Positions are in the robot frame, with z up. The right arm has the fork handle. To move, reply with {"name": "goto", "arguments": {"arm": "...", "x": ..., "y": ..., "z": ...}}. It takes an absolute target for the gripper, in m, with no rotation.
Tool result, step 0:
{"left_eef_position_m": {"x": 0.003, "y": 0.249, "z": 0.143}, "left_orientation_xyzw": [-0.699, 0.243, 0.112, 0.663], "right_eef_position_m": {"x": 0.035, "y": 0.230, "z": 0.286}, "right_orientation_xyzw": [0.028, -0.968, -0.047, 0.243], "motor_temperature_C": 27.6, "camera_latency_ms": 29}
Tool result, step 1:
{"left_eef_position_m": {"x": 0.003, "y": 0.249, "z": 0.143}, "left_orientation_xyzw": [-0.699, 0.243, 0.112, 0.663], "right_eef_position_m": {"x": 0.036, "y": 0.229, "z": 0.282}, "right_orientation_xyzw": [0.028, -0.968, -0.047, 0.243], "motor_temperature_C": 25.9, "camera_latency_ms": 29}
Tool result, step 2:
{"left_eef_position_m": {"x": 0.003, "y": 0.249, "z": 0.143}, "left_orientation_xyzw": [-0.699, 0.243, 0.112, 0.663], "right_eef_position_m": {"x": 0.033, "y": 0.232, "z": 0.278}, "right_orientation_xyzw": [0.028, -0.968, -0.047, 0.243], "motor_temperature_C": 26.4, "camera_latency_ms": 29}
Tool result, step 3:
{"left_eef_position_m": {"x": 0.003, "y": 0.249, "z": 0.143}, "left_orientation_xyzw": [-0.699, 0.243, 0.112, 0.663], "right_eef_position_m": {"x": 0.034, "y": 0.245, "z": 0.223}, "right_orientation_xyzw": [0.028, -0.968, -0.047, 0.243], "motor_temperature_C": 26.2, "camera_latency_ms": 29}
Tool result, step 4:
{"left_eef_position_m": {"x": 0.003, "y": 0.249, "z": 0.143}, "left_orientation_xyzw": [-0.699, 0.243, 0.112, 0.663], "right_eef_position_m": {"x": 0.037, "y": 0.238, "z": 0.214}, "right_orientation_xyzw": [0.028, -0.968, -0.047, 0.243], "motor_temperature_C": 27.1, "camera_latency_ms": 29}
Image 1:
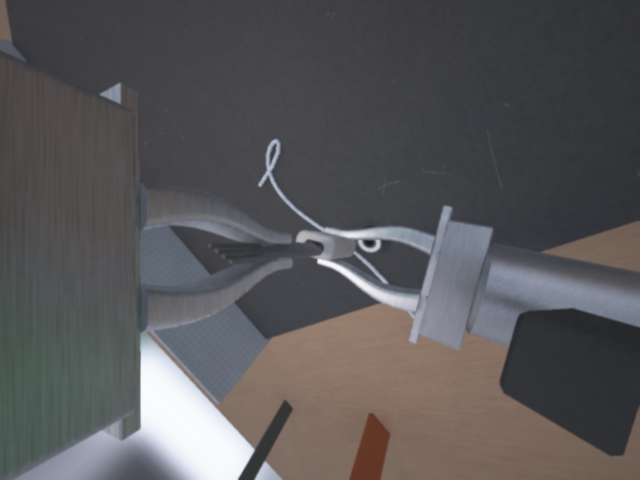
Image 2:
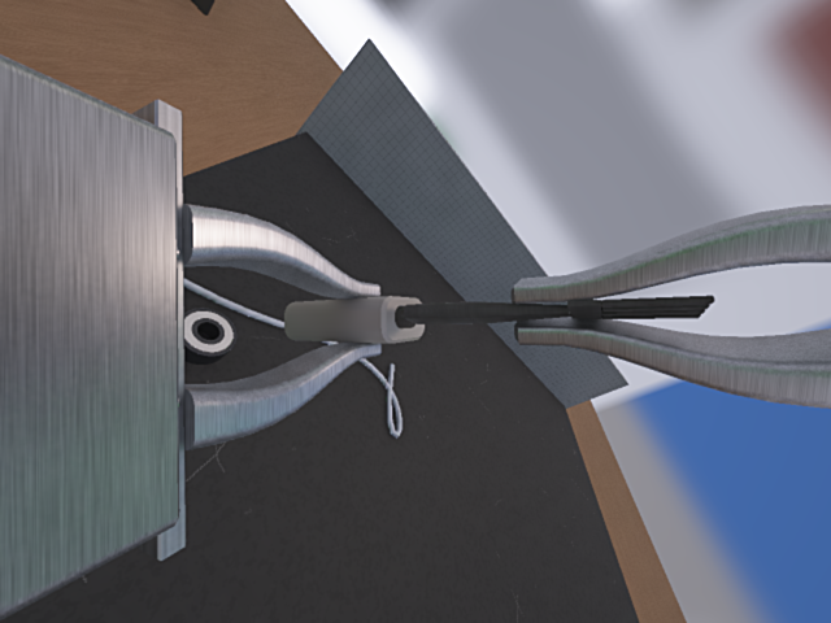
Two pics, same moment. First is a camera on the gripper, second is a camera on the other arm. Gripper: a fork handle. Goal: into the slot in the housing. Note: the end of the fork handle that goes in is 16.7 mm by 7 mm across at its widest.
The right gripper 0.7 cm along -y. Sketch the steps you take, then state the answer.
Now at {"x": 0.037, "y": 0.238, "z": 0.214}
Move by {"x": 0.000, "y": -0.007, "z": 0.000}
x: 0.037 + 0.000 = 0.037
y: 0.238 - 0.007 = 0.231
z: 0.214 + 0.000 = 0.214
Final answer: {"name": "goto", "arguments": {"arm": "right", "x": 0.037, "y": 0.231, "z": 0.214}}
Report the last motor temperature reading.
27.1 C
